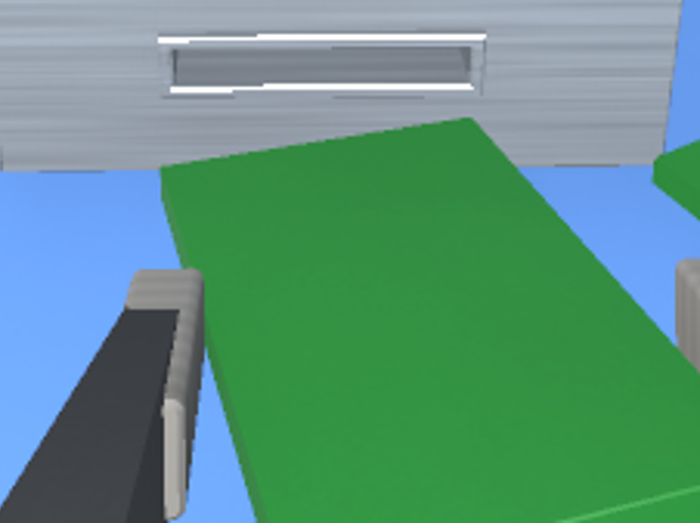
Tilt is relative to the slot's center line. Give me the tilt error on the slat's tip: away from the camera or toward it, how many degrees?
Away from the camera, 8.4°
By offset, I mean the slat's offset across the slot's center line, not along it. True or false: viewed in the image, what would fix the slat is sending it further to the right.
True
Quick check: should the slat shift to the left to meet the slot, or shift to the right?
It should shift to the right.
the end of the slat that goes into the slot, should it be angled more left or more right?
right
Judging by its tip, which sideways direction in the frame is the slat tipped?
Left
